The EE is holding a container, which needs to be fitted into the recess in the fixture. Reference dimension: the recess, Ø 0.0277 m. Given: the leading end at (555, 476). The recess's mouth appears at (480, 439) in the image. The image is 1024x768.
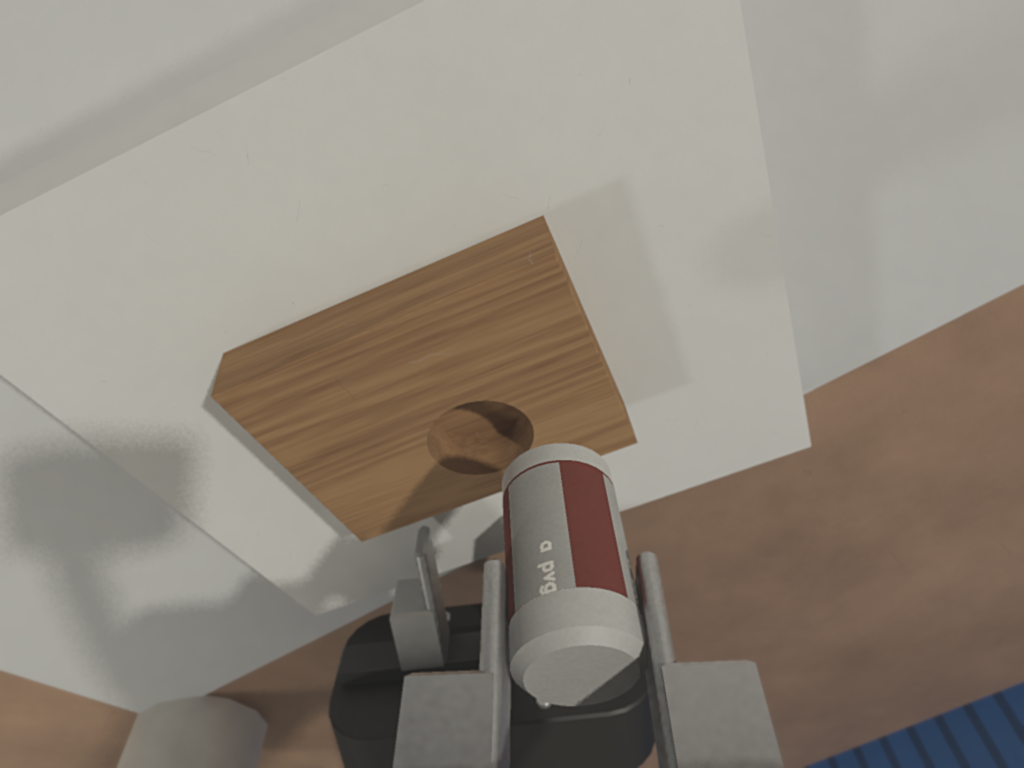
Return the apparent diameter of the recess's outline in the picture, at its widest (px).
107

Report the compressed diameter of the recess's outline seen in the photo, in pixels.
73

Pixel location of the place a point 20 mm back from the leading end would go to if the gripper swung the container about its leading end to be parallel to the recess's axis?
(573, 557)

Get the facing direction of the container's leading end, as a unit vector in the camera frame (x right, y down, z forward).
[-0.04, -0.62, 0.78]

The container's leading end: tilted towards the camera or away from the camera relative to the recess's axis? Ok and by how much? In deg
4° away

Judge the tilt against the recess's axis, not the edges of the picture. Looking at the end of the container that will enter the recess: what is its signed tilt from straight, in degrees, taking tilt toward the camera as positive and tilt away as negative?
-4°

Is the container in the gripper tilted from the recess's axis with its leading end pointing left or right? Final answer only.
right

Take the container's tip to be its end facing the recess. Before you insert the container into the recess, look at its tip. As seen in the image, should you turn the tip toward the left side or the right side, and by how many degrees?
The left side, 4 degrees

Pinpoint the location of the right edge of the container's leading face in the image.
(600, 471)

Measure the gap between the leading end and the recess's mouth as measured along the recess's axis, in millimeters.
29.5

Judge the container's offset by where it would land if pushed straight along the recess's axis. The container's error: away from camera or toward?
Toward the camera.

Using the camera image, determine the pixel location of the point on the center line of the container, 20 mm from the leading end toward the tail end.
(565, 553)

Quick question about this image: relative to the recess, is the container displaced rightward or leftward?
It's displaced rightward.

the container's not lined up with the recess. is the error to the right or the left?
to the right

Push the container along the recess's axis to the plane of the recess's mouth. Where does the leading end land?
(535, 382)

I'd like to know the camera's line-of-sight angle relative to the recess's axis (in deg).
47

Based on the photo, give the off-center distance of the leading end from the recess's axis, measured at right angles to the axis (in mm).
23.0
